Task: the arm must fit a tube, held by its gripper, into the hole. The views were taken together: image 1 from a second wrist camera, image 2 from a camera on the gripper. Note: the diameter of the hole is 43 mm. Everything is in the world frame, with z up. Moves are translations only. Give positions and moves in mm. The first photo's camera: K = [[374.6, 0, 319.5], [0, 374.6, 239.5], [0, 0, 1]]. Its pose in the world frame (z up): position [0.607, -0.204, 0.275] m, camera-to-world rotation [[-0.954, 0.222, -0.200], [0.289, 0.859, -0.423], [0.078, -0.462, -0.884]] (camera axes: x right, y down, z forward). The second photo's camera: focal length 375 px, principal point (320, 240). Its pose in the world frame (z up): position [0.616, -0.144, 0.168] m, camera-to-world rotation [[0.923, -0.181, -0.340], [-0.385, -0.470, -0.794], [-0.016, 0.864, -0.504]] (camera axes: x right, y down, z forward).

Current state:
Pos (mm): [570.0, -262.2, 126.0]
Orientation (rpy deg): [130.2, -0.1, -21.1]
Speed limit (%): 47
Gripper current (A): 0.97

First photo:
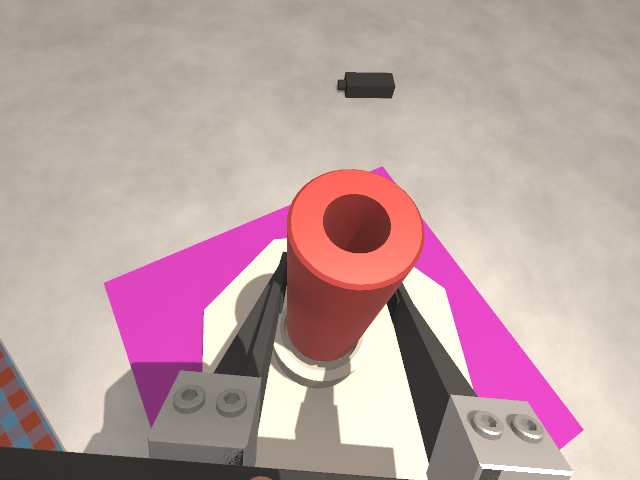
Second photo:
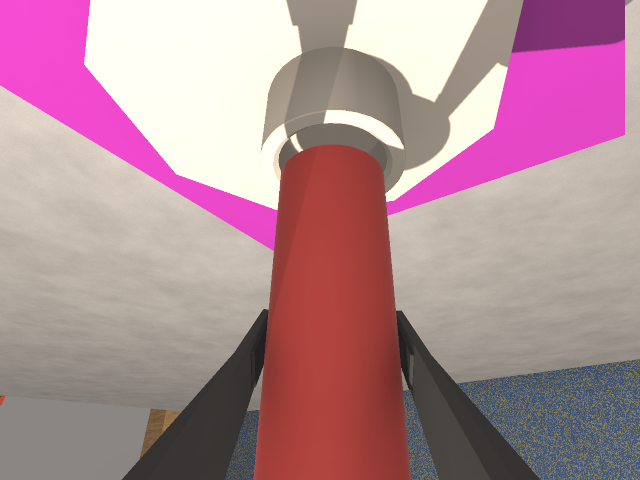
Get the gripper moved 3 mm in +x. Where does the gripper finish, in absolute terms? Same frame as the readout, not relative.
[573.0, -262.2, 126.0]
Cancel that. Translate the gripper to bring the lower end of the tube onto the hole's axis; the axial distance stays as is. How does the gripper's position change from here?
[0.2, -0.1, 0.0]
